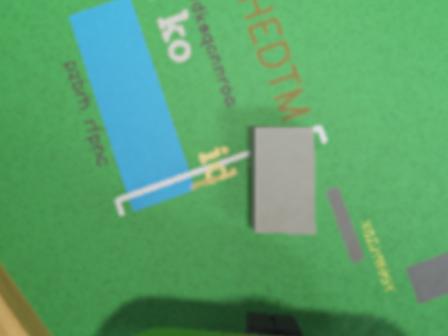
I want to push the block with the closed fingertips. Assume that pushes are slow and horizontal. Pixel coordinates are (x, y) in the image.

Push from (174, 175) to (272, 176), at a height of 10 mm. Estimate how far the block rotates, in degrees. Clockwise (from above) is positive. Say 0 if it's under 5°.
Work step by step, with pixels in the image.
In the image, it goes mostly right.
The center of mass is at (281, 177).
The push's line passes through the center of mass.
Pushing right, through the center of mass, slides it with almost no turn.
Answer: 0
